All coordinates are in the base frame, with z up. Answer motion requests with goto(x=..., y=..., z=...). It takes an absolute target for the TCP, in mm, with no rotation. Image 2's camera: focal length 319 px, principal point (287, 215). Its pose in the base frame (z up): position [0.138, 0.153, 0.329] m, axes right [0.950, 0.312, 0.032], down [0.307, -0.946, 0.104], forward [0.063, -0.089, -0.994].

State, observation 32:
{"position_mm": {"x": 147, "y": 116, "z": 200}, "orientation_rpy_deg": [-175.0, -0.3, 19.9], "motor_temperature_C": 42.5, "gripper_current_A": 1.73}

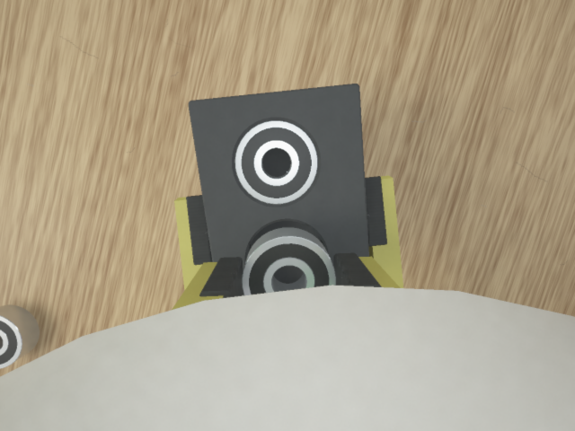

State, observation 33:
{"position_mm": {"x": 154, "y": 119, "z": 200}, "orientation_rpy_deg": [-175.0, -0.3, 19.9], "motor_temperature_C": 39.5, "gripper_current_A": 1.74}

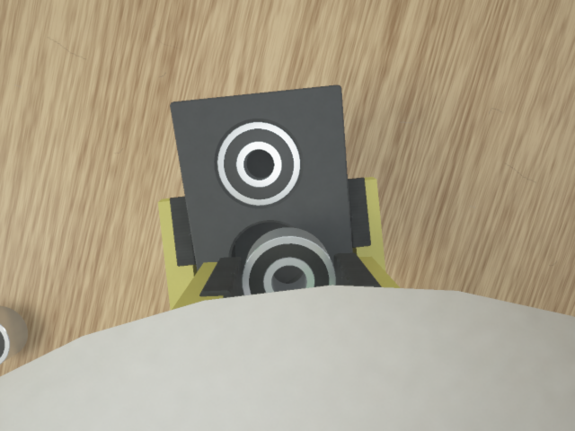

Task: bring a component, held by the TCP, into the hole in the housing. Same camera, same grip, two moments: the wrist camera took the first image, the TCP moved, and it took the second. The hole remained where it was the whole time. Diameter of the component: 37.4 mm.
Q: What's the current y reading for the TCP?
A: 119 mm
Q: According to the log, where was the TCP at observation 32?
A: {"x": 147, "y": 116, "z": 200}
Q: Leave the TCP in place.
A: goto(x=154, y=119, z=200)
